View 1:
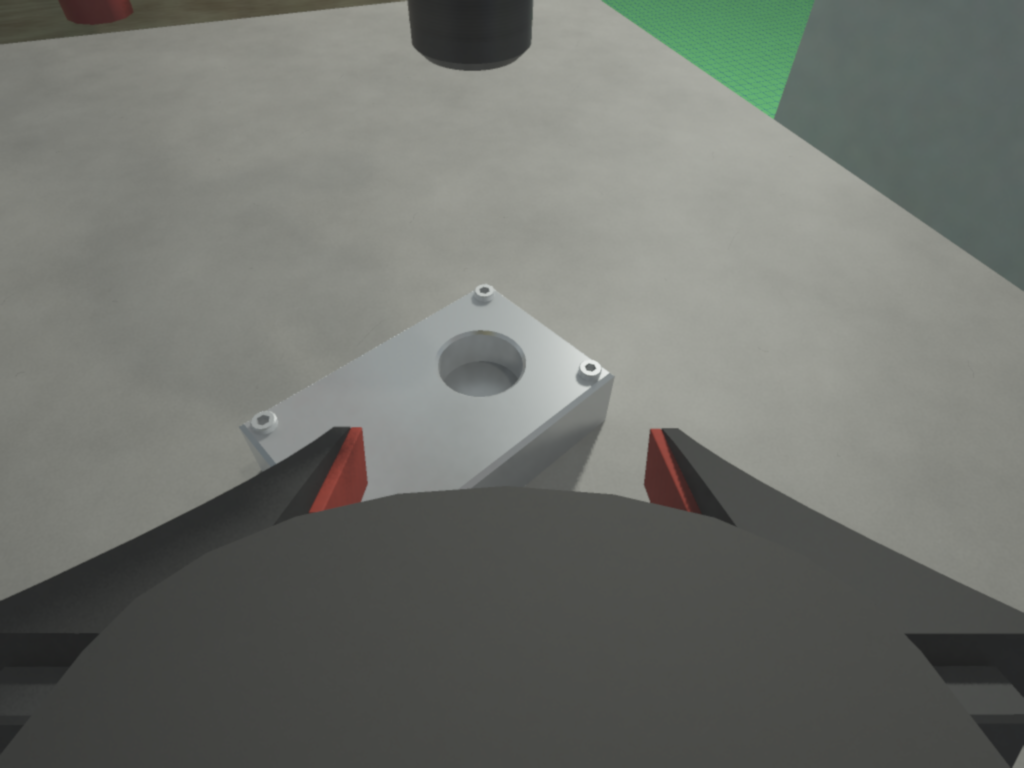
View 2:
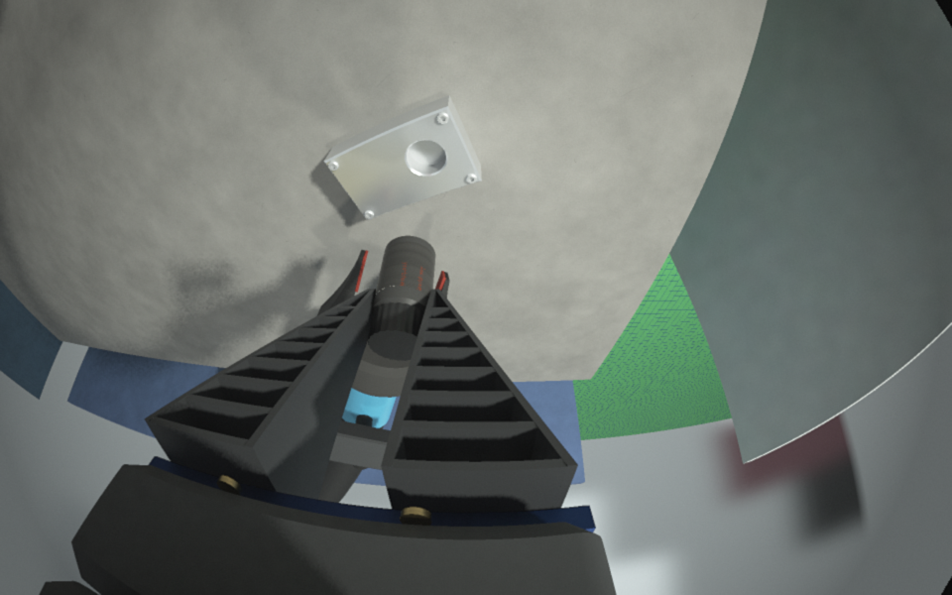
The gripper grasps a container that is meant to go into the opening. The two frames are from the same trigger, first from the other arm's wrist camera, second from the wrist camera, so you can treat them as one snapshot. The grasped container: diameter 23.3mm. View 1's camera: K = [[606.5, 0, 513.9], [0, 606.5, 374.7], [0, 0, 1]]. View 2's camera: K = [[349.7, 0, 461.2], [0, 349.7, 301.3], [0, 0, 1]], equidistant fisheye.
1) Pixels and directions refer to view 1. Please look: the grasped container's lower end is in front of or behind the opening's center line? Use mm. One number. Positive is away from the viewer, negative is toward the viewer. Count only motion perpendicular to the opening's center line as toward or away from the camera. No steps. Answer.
1.0
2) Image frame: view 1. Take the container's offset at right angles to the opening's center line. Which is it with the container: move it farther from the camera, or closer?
Move it closer to the camera, 1.0 mm.
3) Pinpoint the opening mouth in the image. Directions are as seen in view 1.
[480, 362]
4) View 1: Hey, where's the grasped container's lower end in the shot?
[472, 51]
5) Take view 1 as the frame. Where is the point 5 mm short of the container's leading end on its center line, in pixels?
[471, 23]
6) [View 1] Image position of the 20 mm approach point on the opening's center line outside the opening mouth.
[478, 313]
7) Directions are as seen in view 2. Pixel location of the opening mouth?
[426, 158]
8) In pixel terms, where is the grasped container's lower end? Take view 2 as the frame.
[410, 251]
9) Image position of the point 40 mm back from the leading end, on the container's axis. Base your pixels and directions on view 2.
[399, 324]
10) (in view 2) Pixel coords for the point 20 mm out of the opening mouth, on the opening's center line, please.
[423, 174]
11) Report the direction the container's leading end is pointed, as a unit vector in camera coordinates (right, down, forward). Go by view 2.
[0.01, -0.79, 0.61]
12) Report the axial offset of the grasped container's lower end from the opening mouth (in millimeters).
88.6 mm
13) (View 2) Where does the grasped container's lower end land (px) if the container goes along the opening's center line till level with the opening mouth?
[426, 157]
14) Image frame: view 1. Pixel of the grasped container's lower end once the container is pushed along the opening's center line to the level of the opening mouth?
[481, 359]
